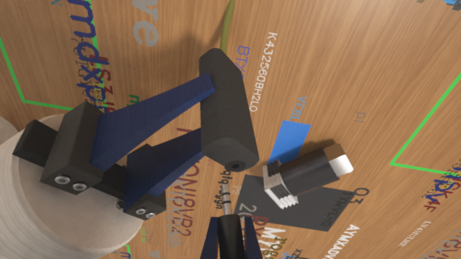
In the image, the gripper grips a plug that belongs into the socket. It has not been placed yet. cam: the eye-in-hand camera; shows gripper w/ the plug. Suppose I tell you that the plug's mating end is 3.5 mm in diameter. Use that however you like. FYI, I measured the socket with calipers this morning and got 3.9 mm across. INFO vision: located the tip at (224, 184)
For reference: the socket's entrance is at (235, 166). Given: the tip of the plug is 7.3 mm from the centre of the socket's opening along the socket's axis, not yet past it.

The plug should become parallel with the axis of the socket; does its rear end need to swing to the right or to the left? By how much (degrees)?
0.5 degrees left

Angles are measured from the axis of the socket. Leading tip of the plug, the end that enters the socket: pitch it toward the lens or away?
Away

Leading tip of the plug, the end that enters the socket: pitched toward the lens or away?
Toward the lens

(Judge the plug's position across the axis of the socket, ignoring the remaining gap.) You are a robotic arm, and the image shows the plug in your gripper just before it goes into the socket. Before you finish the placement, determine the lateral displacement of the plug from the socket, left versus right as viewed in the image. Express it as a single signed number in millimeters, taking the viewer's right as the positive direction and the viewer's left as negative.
-5 mm

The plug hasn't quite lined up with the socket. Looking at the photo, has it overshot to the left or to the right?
It has overshot to the left.

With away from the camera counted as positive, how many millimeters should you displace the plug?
-2 mm

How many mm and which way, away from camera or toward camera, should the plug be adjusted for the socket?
2 mm toward the camera.

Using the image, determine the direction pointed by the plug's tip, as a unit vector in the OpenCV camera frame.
[-0.11, -0.81, 0.57]

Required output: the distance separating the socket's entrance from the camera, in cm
10.6 cm

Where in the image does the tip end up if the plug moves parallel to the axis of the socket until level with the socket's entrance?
(223, 169)
